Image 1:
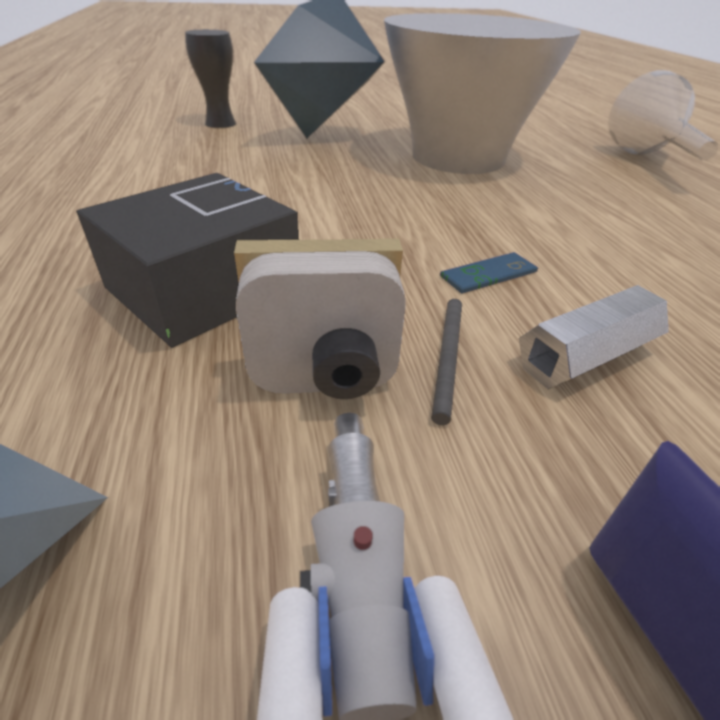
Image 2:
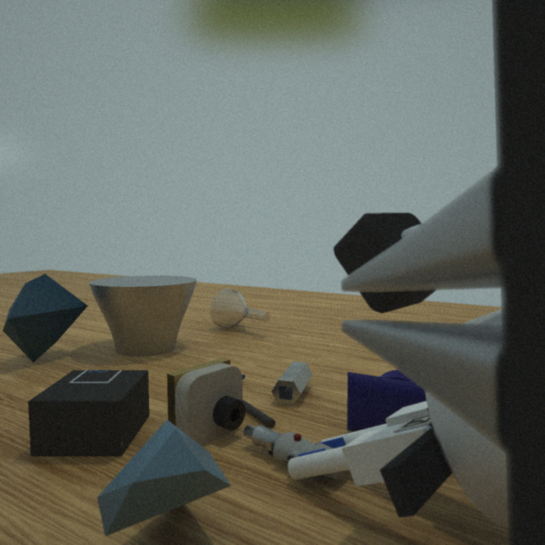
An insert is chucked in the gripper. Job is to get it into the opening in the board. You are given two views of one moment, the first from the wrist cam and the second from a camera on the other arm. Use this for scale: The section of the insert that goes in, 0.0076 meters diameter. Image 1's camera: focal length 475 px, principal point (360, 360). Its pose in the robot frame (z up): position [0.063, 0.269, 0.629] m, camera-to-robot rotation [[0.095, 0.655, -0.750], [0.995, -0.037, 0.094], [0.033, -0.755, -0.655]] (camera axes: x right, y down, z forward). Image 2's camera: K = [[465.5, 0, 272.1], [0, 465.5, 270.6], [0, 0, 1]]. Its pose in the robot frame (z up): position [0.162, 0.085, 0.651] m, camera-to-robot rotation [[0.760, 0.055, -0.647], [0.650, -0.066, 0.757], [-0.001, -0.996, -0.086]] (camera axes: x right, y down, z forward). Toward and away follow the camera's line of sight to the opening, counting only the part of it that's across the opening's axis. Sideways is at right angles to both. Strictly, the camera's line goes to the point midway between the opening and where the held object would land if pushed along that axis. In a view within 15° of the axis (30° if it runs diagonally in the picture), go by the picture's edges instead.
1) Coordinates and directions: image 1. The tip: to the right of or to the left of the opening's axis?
left
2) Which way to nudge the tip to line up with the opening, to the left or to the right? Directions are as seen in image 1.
right
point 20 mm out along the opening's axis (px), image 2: (260, 423)
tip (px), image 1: (348, 421)
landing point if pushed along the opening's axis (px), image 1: (345, 394)
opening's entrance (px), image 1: (346, 376)
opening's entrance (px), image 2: (235, 415)
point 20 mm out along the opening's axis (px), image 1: (353, 432)
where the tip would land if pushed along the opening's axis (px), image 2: (235, 426)
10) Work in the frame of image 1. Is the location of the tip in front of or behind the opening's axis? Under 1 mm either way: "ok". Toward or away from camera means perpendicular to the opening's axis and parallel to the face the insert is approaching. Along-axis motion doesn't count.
behind
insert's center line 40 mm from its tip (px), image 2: (301, 451)
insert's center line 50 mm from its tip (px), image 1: (368, 621)
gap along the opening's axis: 10.3 mm
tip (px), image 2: (247, 431)
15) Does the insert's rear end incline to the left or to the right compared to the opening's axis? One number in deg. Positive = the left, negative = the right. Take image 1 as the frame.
0.0
